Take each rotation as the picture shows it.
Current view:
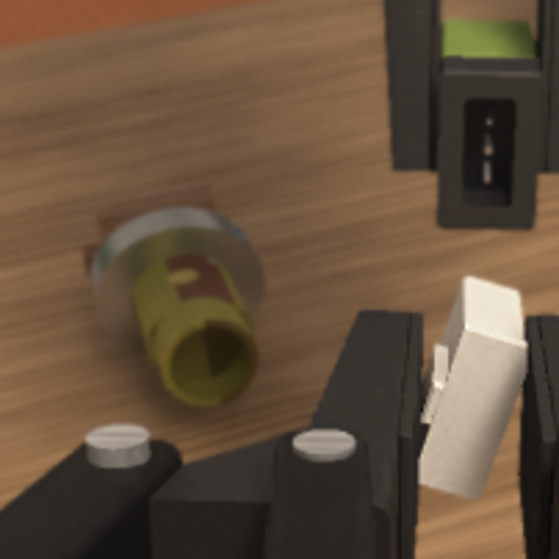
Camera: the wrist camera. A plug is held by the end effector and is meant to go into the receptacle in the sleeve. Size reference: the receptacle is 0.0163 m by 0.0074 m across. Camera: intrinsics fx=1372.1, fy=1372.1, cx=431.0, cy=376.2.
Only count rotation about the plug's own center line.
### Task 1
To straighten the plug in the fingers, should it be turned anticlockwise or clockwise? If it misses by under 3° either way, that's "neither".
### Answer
anticlockwise

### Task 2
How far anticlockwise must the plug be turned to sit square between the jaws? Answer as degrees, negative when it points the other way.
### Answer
+17
